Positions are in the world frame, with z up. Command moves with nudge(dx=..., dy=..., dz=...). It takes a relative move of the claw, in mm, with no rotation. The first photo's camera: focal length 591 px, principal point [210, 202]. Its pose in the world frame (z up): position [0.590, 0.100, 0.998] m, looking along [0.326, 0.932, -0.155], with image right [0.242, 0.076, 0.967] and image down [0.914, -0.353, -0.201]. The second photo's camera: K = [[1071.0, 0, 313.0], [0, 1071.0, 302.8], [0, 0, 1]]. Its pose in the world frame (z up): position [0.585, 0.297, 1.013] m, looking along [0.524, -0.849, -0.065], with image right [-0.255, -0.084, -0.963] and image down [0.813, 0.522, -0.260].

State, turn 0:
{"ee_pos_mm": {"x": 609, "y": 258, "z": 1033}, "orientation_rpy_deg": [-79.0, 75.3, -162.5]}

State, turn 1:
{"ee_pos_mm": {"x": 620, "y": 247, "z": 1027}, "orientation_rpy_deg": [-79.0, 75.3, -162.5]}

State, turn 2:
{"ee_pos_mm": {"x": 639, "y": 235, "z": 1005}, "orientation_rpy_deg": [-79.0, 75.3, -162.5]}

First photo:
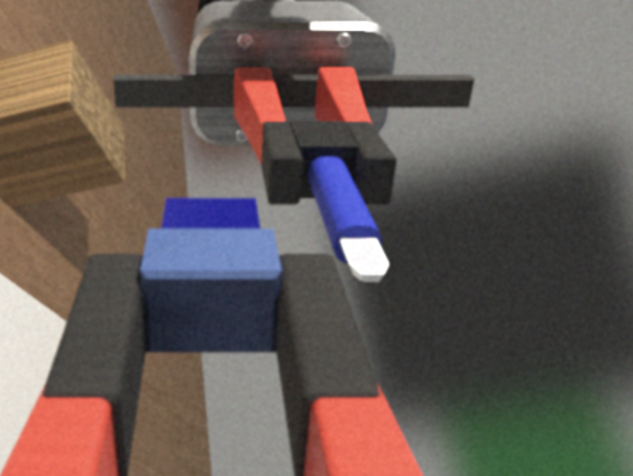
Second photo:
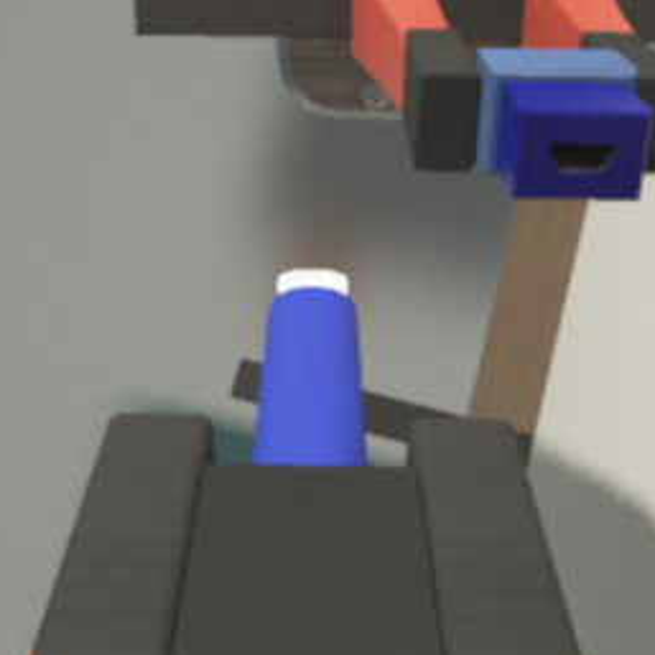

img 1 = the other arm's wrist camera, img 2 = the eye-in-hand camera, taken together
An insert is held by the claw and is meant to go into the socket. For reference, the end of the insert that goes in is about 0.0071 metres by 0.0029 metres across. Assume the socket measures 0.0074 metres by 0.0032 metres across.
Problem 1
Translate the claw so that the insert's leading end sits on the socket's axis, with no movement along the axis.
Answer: nudge(dx=-19, dy=-4, dz=-25)

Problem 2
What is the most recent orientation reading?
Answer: [-79.0, 75.3, -162.5]
